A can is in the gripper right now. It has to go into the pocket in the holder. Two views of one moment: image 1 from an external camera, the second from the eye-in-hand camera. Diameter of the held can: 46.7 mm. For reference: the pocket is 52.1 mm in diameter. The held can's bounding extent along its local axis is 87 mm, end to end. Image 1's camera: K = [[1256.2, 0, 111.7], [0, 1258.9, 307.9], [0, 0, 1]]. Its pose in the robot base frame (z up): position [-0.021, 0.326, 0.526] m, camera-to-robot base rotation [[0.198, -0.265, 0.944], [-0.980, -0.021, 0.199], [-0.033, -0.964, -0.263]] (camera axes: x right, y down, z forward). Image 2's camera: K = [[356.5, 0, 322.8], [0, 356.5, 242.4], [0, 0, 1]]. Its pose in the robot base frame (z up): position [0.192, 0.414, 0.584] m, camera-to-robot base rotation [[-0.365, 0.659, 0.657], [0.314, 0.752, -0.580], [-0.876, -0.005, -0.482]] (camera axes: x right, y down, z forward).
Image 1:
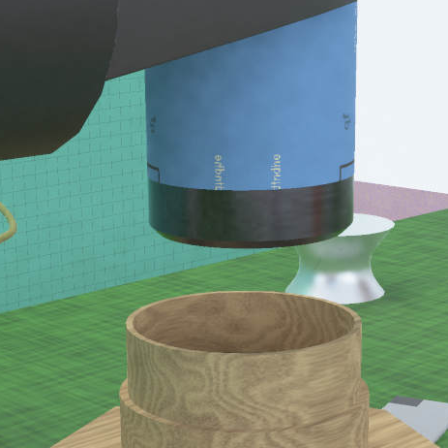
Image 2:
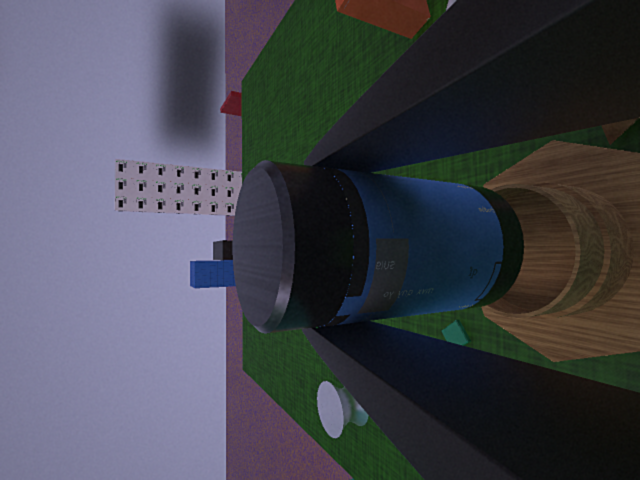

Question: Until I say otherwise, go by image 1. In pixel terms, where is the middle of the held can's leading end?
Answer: (250, 228)

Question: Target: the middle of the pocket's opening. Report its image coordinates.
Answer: (242, 320)

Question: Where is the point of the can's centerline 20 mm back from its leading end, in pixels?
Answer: (249, 141)

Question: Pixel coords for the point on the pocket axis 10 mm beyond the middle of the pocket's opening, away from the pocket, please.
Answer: (242, 278)

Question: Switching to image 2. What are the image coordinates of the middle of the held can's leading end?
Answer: (468, 246)

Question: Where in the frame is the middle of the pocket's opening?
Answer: (506, 250)

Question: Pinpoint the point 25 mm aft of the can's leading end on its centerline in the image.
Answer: (421, 246)

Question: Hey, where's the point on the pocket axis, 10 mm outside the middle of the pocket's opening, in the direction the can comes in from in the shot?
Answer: (491, 250)

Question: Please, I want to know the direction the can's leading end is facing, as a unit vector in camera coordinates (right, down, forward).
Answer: [0.88, 0.00, 0.48]

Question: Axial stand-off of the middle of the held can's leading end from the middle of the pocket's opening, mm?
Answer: 22.1 mm

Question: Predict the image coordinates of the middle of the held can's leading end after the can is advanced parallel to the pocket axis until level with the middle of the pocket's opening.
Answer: (504, 246)

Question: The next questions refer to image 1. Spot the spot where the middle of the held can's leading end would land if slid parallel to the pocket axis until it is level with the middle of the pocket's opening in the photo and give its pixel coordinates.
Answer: (250, 320)

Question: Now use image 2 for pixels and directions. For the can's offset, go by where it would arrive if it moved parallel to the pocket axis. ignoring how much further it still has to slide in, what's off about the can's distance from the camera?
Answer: it's too far

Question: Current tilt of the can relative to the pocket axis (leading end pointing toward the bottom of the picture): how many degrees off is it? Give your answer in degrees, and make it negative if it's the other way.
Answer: 0

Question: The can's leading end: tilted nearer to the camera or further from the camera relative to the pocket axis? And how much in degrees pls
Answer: 0°

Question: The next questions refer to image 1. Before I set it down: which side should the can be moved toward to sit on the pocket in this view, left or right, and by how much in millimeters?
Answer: Left, 1.8 millimeters
